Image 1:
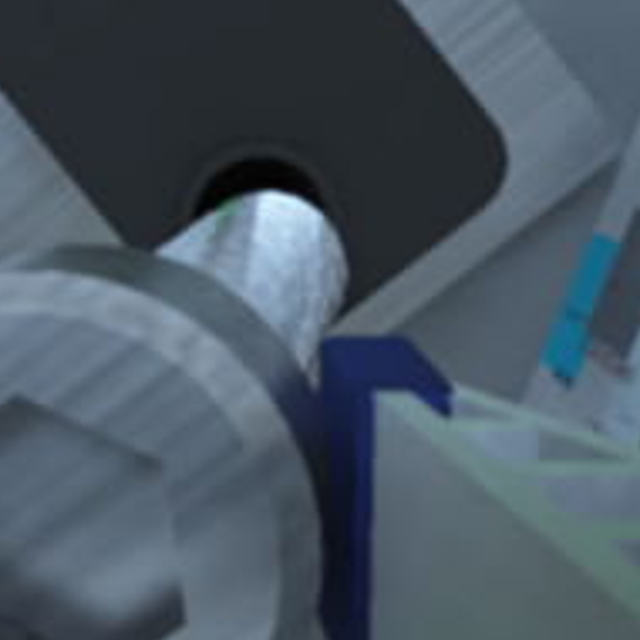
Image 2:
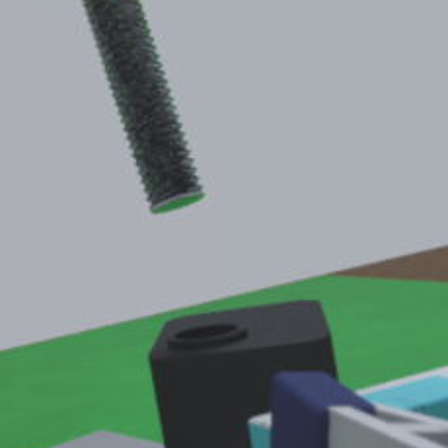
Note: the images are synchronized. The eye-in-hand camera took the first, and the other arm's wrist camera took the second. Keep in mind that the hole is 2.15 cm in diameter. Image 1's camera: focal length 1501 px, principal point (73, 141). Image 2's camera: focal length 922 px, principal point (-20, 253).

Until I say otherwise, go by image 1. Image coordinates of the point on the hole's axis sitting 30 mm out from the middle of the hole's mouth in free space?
(287, 261)
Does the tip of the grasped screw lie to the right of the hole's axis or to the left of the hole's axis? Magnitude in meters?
0.0043 m left
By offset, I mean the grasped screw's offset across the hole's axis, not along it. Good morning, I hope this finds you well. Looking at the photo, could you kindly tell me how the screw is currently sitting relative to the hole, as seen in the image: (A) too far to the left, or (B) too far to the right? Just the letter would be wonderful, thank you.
A
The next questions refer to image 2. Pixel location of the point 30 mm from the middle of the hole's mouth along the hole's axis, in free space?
(190, 244)
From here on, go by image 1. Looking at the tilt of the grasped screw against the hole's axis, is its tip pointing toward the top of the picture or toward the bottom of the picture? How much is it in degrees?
3 degrees down
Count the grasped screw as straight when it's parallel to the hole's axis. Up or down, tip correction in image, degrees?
Up 3°
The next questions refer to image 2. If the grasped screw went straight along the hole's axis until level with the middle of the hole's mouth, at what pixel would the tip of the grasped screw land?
(200, 330)
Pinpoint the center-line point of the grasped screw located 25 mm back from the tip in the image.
(155, 136)
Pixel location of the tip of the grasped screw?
(178, 204)
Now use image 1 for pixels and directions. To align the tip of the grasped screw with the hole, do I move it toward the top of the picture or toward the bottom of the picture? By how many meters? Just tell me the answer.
0.0019 m down
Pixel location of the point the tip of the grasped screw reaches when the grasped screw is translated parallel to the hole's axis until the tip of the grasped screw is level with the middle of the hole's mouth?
(233, 212)
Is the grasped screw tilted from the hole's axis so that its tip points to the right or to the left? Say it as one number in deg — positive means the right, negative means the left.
14
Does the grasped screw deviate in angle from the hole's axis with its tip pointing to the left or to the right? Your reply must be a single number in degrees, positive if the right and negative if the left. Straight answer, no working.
14
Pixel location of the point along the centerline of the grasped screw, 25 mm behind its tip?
(243, 298)
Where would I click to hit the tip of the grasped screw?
(269, 266)
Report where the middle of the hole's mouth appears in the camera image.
(260, 224)
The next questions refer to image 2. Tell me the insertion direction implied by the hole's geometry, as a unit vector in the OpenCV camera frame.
[0.19, 0.98, 0.06]
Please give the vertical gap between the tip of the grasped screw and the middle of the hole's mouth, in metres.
0.0437
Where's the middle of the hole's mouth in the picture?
(205, 331)
